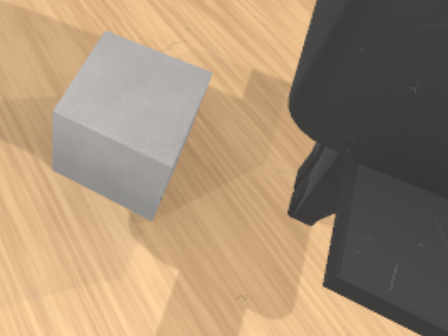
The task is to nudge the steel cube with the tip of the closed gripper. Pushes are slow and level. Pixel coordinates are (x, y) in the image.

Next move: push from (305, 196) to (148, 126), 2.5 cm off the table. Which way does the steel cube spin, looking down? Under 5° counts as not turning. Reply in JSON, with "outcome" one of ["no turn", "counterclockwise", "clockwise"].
{"outcome": "no turn"}

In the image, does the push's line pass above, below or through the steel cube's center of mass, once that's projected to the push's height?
Through it

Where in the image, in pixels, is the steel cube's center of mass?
(128, 124)

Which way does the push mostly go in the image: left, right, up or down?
left
